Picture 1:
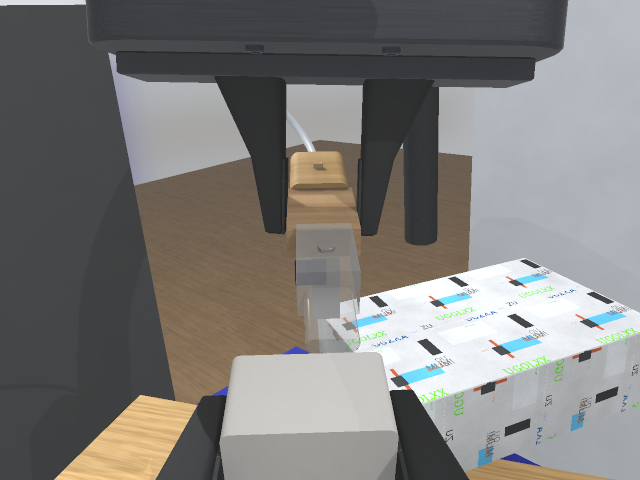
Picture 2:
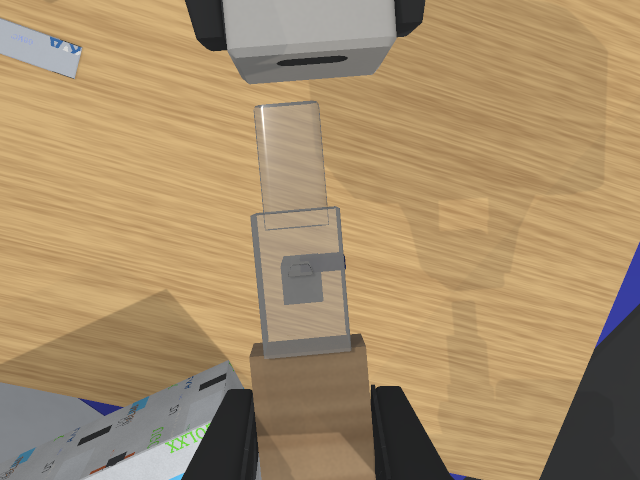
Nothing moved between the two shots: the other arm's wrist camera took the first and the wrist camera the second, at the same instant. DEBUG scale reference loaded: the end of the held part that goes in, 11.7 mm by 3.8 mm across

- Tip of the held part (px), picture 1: [333, 345]
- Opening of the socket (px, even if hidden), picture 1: [308, 378]
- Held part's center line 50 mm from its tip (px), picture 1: [322, 233]
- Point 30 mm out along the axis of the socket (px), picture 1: [306, 292]
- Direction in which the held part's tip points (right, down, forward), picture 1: [0.04, 0.48, -0.88]
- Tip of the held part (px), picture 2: [286, 104]
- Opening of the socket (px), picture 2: [312, 61]
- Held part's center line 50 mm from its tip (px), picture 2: [310, 377]
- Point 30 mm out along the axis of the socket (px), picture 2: [325, 227]
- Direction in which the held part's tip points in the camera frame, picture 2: [-0.09, -0.99, -0.09]
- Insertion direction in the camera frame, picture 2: [-0.08, -0.99, -0.09]
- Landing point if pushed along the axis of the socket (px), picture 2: [282, 60]
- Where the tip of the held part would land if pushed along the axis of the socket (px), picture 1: [335, 370]
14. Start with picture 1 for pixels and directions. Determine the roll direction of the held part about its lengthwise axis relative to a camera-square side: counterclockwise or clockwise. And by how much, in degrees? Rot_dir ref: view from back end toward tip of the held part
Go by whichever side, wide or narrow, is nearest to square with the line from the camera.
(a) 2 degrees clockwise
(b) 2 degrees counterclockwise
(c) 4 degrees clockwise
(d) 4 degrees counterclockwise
d
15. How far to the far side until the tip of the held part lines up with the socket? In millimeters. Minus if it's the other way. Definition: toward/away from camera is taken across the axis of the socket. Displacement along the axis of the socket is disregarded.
1.7
